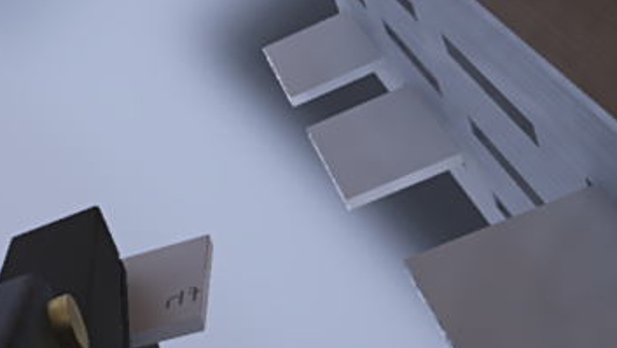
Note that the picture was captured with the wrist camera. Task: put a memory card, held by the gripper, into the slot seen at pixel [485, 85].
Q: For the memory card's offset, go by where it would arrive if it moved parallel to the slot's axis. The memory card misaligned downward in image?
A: Yes

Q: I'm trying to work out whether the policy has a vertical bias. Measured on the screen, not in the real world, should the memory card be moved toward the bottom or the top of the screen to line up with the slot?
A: Top

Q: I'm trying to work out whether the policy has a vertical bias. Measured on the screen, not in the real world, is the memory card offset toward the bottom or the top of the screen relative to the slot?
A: Bottom

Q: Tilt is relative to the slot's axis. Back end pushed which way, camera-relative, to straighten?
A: Toward the camera.

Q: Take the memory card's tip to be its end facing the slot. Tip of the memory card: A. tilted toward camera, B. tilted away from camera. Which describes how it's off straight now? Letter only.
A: A

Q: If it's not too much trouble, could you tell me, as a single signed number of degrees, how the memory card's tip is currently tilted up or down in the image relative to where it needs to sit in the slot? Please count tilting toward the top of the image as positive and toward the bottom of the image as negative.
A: -6.8°

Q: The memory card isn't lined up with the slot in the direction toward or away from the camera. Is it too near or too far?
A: Too far

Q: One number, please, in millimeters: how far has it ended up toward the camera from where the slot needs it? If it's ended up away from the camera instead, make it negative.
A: -8.4 mm

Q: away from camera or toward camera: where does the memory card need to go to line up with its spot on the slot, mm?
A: toward camera, 8.4 mm
